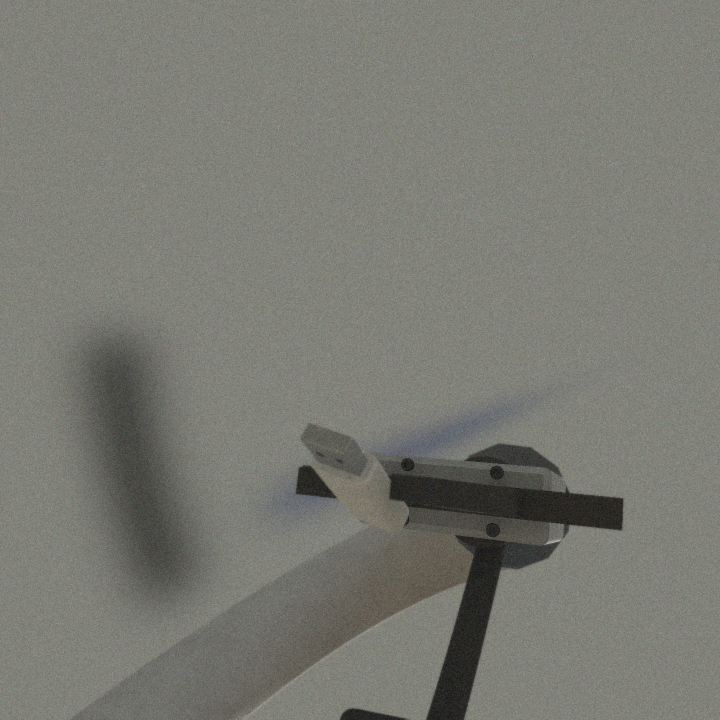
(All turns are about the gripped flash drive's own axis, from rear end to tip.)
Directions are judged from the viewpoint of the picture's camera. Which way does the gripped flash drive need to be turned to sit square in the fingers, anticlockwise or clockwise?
Anticlockwise
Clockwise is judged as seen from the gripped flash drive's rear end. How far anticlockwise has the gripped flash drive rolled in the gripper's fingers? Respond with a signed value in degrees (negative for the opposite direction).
13.4
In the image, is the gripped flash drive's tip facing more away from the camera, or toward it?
Toward
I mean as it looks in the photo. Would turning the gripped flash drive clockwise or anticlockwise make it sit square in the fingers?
Anticlockwise
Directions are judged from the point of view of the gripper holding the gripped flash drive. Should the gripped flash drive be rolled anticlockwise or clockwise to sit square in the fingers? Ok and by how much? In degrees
Clockwise, 13.4 deg
